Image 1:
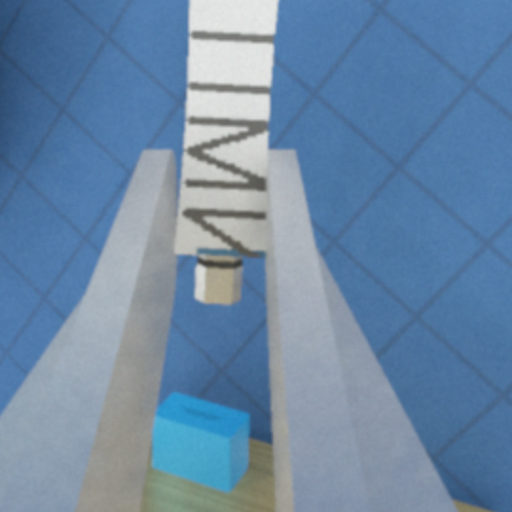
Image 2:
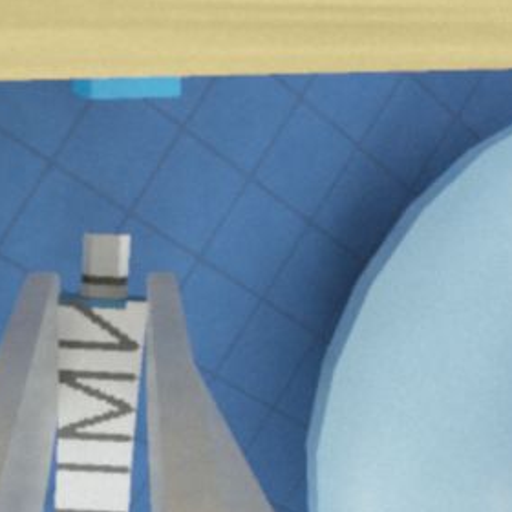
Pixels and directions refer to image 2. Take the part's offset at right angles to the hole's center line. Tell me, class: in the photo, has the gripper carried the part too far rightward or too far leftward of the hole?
It has carried it too far leftward.
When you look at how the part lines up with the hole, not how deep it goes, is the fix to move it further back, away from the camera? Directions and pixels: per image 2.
Yes
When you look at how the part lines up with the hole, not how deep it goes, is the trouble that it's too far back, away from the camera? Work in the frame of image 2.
No
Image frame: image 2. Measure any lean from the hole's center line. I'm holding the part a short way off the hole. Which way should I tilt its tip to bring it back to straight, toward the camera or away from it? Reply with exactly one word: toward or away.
toward
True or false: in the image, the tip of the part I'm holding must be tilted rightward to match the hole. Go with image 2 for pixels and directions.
False
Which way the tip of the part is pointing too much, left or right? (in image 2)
It points too much to the right.
